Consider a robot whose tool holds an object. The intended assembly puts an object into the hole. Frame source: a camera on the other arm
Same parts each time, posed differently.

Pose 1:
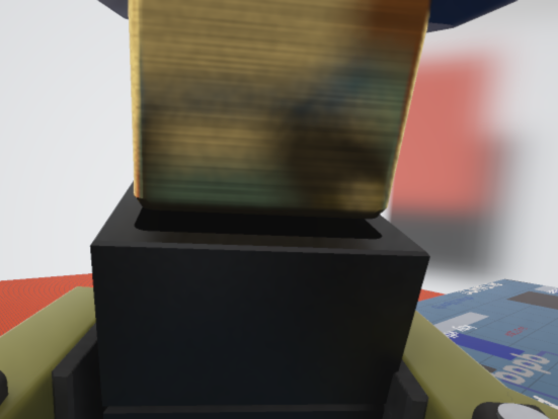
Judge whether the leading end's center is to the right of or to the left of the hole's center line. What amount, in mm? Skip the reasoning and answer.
0.0 mm
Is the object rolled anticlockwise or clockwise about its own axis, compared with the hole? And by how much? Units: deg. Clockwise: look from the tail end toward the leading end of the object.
0°
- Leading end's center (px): [251, 183]
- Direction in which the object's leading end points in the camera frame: [-0.07, 0.92, 0.38]

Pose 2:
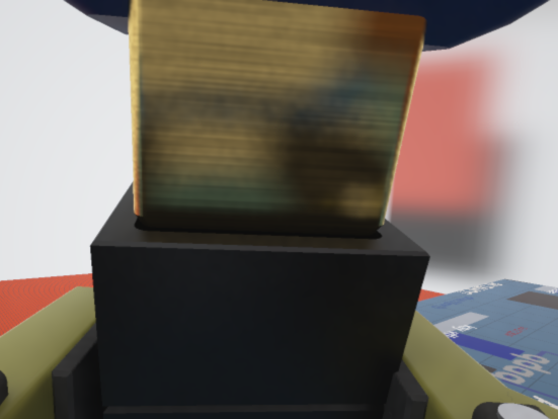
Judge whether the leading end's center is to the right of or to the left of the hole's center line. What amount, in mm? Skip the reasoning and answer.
0.0 mm
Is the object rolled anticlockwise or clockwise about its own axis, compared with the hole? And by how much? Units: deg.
0°
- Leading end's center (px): [250, 197]
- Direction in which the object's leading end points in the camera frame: [-0.07, 0.92, 0.38]

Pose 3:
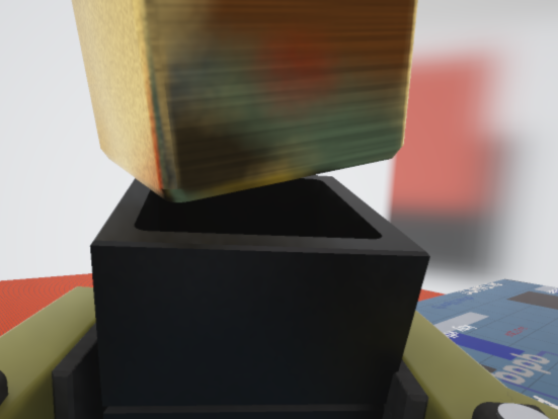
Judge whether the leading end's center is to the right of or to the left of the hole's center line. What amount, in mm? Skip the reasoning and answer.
Left, 2.2 mm
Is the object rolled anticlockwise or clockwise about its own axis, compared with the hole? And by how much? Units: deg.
Anticlockwise, 24°
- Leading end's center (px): [237, 157]
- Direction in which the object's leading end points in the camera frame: [0.06, 0.92, 0.40]

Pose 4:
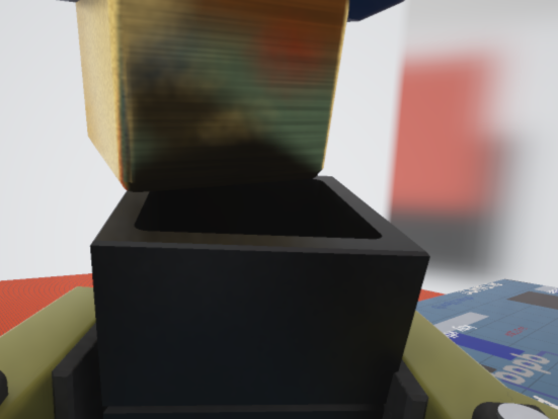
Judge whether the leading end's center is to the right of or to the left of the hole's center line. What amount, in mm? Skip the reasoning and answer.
Left, 8.5 mm
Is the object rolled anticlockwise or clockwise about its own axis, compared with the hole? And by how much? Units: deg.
Anticlockwise, 22°
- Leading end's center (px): [197, 159]
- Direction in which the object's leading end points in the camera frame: [-0.07, 0.90, 0.42]

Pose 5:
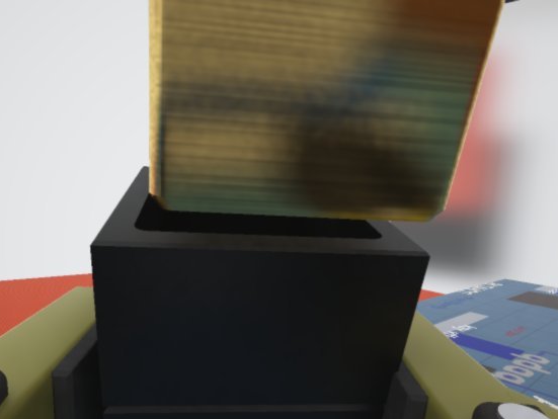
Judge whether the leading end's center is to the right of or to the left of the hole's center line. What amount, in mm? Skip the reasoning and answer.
Right, 3.4 mm
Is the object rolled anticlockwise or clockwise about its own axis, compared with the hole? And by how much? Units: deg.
Anticlockwise, 1°
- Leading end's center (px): [276, 181]
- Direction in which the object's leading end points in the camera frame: [-0.08, 0.92, 0.38]

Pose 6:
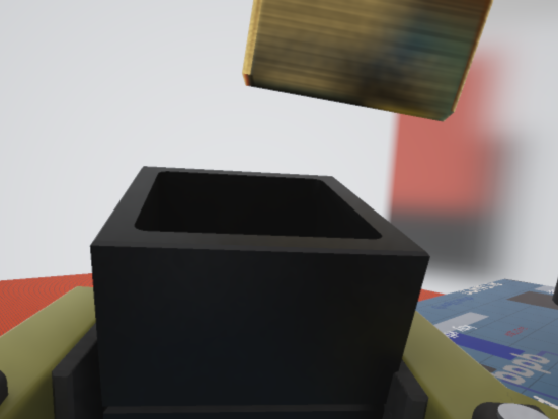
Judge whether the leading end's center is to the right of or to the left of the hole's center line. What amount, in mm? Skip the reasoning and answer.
Right, 10.6 mm
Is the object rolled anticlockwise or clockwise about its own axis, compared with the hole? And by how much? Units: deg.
Clockwise, 8°
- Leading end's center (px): [330, 100]
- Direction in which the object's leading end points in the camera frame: [-0.17, 0.92, 0.37]

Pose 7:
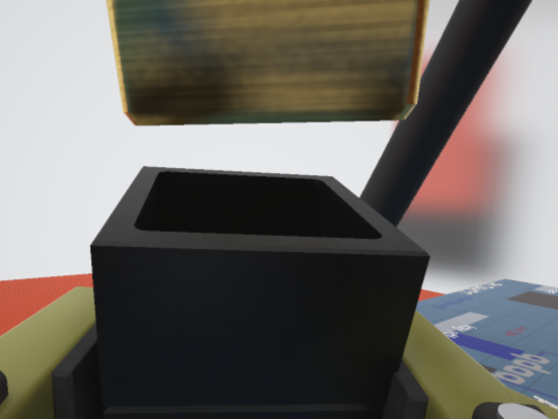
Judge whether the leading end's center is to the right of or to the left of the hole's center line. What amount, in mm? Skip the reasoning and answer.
Right, 2.2 mm
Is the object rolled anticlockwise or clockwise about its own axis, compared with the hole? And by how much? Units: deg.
Clockwise, 15°
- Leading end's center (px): [274, 109]
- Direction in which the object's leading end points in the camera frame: [0.04, 0.92, 0.40]

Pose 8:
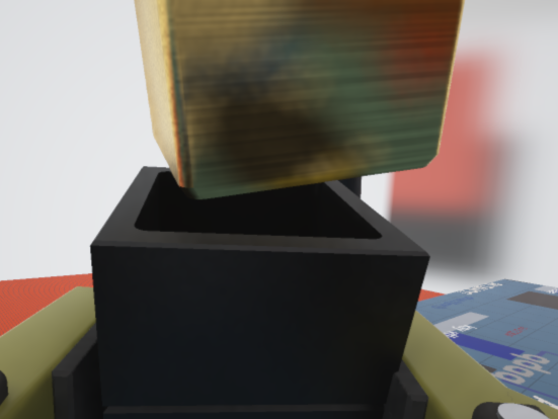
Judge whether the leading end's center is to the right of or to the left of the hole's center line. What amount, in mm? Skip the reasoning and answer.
Right, 2.7 mm
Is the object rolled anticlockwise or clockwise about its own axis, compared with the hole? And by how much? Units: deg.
Anticlockwise, 12°
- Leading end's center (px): [273, 153]
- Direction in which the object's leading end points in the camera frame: [0.05, 0.90, 0.44]
